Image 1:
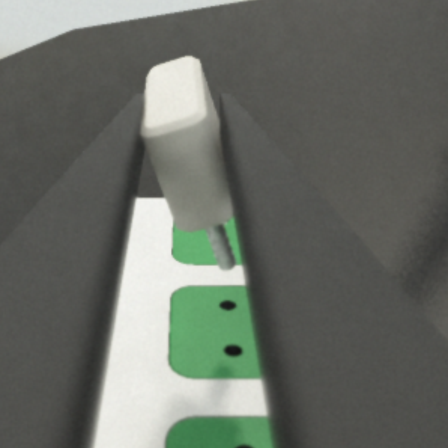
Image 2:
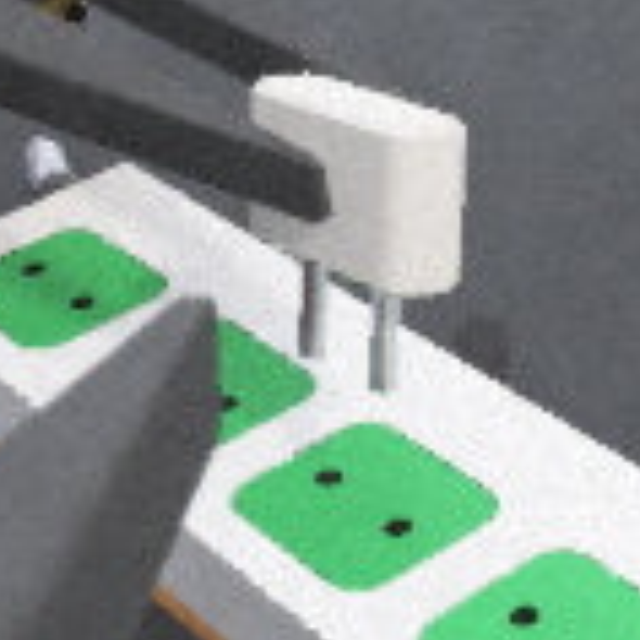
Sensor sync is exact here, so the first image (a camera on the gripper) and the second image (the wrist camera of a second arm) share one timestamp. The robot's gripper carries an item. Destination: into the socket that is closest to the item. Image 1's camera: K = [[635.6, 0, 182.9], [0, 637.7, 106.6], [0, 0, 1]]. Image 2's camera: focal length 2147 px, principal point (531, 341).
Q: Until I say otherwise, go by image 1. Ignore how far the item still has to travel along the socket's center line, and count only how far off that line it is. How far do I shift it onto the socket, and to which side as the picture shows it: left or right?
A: 1.8 mm to the right
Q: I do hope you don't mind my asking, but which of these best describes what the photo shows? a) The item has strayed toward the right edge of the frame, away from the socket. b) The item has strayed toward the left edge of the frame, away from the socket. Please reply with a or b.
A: b
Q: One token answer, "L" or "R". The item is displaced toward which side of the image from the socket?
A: L
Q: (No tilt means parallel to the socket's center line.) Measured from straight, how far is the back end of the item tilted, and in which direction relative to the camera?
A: 8°, toward the camera
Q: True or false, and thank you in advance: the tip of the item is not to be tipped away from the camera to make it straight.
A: True
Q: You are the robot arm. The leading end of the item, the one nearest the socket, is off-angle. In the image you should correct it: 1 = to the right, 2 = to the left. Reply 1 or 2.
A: 2
